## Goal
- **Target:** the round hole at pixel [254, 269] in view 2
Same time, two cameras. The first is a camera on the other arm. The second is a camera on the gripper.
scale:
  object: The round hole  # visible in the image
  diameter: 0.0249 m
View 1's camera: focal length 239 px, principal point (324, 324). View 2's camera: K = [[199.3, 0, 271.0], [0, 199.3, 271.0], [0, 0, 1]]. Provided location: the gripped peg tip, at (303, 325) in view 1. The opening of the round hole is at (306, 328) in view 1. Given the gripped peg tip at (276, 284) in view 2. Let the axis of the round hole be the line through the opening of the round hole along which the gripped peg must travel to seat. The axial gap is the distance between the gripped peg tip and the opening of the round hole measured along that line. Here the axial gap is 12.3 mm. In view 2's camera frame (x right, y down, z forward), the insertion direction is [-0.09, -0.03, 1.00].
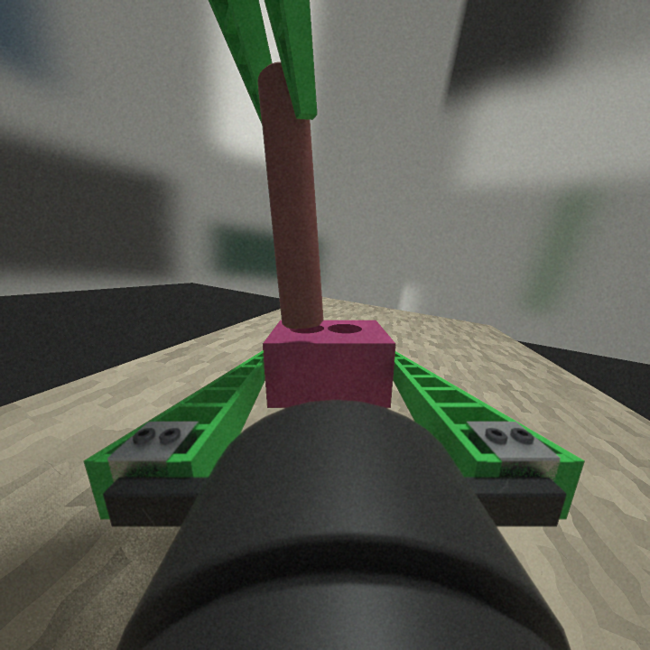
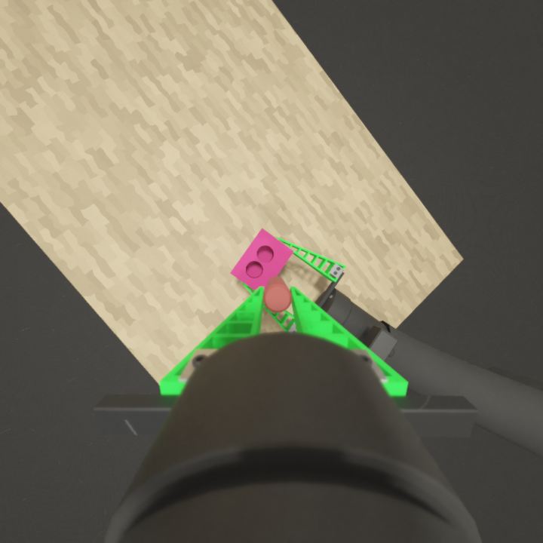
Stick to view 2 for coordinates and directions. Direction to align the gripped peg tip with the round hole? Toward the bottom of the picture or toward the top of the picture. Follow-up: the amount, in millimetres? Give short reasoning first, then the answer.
Tip at (276, 284), round hole at (254, 269)
Gap along the axis ≈ 12.3 mm
Pushed straight in, it lands at (275, 283)
Its miss has a component of 14.0 px toward the bottom of the picture
Scale that way ≈ 0.69 px/mm
Offset = 14.0 / 0.69 = 20.3 mm
=> Up, 20.3 mm

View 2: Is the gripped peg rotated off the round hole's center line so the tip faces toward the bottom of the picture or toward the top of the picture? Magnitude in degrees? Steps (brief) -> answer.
Tip at (276, 284)
50 mm back along its center line: (276, 288)
If it were straight, that would be at (281, 288)
The difference has a component of 0.2 px toward the bottom of the picture
At about 0.87 px/mm, that's 0.2 / 0.87 = 0.2 mm
Its back end leans asin(0.2 / 50) = 0° that way
=> 0 deg

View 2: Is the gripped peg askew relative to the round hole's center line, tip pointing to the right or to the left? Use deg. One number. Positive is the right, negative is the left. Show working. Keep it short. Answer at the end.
Tip at (276, 284)
50 mm back along its center line: (276, 288)
If it were straight, that would be at (281, 288)
The difference has a component of 4.6 px to the left
At about 0.87 px/mm, that's 4.6 / 0.87 = 5.3 mm
Its back end leans asin(5.3 / 50) = 6° that way, so its tip points to the right
=> 6
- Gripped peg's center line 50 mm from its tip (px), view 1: (295, 231)
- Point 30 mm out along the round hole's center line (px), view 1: (306, 286)
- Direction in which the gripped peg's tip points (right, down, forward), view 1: [0.07, 0.98, 0.18]
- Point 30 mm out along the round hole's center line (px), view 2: (254, 270)
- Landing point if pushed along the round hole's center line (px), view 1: (303, 345)
